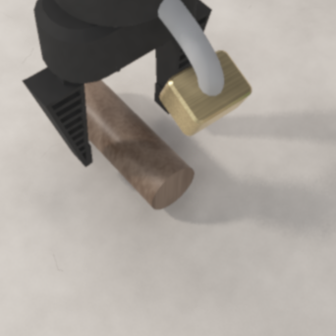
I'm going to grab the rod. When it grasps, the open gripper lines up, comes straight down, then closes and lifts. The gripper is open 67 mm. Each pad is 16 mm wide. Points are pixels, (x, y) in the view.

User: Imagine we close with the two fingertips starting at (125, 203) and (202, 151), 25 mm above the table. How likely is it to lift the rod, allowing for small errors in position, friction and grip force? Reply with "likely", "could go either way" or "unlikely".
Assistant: could go either way
